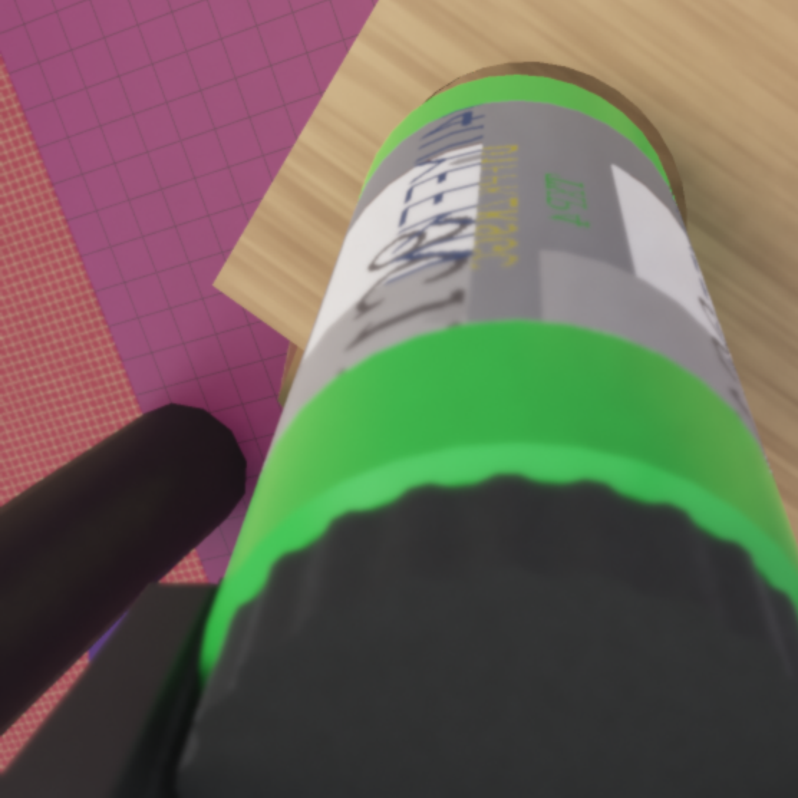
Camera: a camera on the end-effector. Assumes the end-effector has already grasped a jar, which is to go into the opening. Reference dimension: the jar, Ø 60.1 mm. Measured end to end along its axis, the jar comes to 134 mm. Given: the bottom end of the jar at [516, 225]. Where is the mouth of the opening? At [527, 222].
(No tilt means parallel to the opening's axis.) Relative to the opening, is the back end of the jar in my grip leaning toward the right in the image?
Yes

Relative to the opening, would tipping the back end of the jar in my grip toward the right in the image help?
No

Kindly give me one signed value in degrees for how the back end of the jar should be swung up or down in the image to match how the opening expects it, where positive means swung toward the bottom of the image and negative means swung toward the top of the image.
-12°

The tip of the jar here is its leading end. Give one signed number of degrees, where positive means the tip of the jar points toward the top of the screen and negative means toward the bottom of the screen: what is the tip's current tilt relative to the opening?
12
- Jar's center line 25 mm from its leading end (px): [516, 280]
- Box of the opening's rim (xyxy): [377, 62, 686, 372]
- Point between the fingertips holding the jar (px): [516, 614]
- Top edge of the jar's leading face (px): [516, 83]
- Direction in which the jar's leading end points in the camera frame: [0.00, -0.43, 0.90]
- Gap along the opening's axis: 8 mm
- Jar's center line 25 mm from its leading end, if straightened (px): [487, 251]
